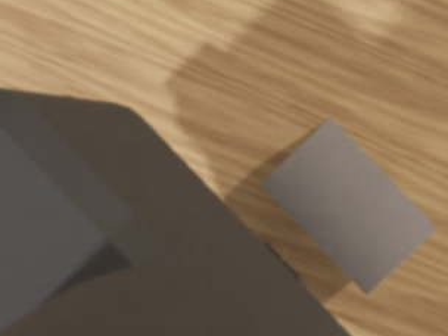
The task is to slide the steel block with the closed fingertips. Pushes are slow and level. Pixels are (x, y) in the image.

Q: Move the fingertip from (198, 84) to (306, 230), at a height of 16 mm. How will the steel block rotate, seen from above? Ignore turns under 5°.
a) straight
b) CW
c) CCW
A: c
